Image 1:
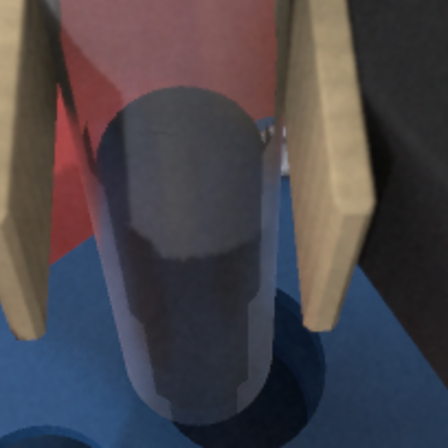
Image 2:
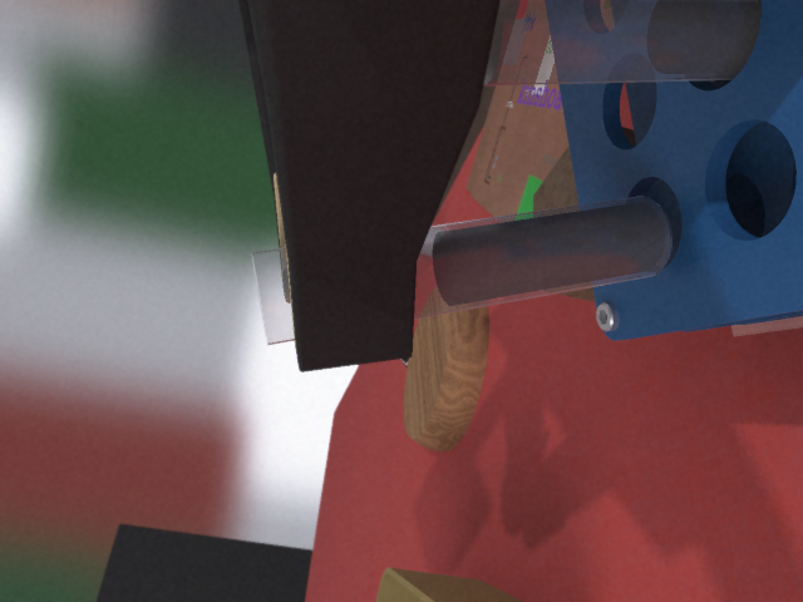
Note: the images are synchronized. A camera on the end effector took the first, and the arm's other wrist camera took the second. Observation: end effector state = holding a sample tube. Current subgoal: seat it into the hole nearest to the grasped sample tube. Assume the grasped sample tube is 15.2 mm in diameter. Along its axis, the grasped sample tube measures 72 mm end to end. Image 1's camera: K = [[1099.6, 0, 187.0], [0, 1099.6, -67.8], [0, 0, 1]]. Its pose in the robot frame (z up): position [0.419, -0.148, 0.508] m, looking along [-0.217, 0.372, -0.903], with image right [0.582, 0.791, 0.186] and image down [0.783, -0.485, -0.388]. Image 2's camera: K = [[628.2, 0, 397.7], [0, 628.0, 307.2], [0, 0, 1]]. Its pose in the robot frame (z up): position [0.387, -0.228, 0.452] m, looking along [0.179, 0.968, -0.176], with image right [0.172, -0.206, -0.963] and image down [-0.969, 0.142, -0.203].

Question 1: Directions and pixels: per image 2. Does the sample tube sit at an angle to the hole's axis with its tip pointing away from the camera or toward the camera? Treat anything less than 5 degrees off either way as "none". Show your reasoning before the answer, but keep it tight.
If it were straight, the sample tube would be seen about 55° from end-on
It's seen about 54° from end-on
Its tail end leans 55 - 54 = 1° toward the camera, so its tip points away from the camera
So: none

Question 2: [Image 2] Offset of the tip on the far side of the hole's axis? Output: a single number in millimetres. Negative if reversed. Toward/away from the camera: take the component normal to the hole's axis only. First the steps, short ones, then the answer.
Image 2: tip at (648, 236), hole at (650, 225)
Image 1: tip at (198, 351), hole at (238, 362)
Let g be the gap along the axis, d the offset away from image 2's camera, and s the offset downward in image 2
s ≈ 2.1 mm
In image 2 it looks 0.4 mm out along the axis: 0.82 g + 0.57 d - 0.01 s = 0.4
In image 1 it looks -4.3 mm across the axis (right is positive): 0.82 d - 0.57 s = -4.3
Solving: g = 3.1 mm, d = -3.8 mm
So: -3.8

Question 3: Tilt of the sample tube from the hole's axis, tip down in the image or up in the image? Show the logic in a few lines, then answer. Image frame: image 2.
Tip at (648, 236)
50 mm back along its center line: (390, 277)
If it were straight, that would be at (387, 258)
The difference has a component of 19.6 px down in the image
At about 5.92 px/mm, that's 19.6 / 5.92 = 3.3 mm
Its tail end leans asin(3.3 / 50) = 4° that way, so its tip points up in the image
So: Up

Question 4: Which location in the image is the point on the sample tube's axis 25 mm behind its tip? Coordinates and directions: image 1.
(188, 246)

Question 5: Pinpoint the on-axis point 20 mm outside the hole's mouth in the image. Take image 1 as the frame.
(246, 297)

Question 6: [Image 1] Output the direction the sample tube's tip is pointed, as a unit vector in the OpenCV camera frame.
[0.04, 0.65, 0.76]

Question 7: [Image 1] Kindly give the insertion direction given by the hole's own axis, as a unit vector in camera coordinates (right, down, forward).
[0.00, 0.61, 0.79]

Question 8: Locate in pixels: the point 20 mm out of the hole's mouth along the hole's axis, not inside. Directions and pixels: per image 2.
(555, 232)

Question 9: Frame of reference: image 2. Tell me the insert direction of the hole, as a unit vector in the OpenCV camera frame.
[0.97, -0.10, 0.22]

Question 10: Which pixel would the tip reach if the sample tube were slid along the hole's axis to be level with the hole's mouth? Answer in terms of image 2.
(662, 234)

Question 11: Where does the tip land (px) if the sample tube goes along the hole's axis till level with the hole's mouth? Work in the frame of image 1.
(198, 360)
